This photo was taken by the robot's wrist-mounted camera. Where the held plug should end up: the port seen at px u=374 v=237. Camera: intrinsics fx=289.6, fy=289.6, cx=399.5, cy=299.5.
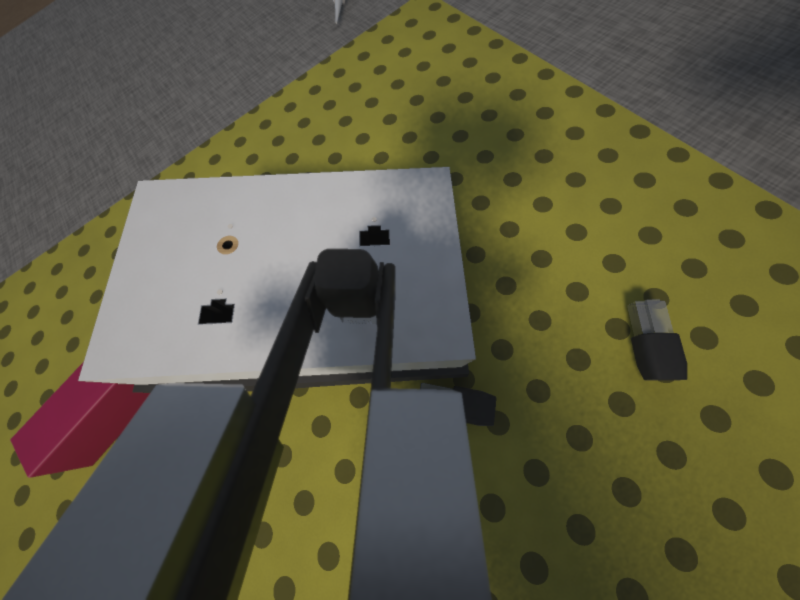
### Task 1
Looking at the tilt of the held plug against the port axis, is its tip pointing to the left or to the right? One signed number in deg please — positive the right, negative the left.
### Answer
-1
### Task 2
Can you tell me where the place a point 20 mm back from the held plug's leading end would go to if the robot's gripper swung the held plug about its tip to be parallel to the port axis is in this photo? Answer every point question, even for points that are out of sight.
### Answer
[351, 293]
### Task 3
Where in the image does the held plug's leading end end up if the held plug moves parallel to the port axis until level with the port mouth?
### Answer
[364, 320]
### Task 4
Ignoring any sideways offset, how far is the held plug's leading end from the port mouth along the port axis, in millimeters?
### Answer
8.1 mm
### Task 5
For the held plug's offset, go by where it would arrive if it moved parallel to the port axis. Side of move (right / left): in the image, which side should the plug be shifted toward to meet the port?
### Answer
Right
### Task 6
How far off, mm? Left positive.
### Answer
11.4 mm
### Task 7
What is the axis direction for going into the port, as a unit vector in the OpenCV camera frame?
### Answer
[0.00, 0.33, 0.94]
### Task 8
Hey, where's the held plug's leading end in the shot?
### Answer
[361, 314]
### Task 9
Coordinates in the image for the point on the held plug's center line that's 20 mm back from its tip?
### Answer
[352, 291]
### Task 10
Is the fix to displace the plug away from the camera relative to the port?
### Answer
Yes
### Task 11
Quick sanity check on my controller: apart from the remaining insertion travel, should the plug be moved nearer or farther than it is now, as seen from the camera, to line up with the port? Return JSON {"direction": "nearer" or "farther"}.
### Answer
{"direction": "farther"}
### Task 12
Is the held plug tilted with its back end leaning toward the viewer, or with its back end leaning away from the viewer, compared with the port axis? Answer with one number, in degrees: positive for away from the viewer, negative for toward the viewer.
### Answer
1
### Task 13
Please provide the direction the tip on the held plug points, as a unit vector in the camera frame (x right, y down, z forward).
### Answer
[0.00, 0.35, 0.94]
